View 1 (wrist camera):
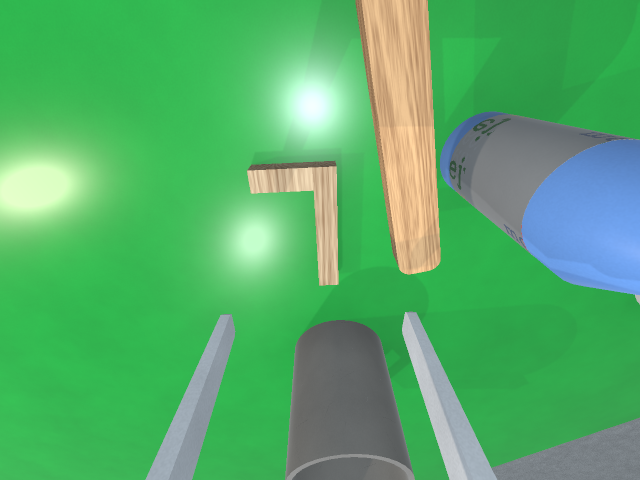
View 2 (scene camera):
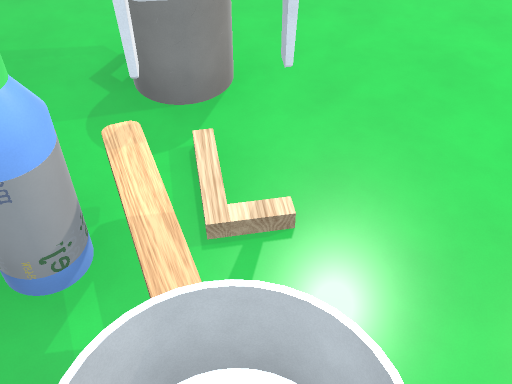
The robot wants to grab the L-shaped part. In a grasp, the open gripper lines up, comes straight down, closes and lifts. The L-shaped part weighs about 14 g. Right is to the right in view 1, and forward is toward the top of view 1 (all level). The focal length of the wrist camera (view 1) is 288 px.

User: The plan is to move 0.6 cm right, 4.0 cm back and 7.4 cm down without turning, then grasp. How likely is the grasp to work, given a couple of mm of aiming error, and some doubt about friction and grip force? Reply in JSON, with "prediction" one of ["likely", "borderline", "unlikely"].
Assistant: {"prediction": "borderline"}
